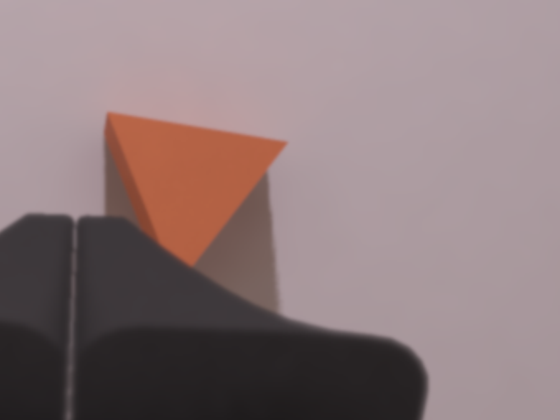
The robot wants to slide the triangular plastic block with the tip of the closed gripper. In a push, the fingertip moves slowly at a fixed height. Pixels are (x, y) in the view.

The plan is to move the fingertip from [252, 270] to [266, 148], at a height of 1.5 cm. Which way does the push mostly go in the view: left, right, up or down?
up

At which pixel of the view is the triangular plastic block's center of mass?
[184, 186]

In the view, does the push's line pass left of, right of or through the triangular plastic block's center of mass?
Right of it

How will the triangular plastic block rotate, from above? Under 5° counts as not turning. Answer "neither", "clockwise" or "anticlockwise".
anticlockwise
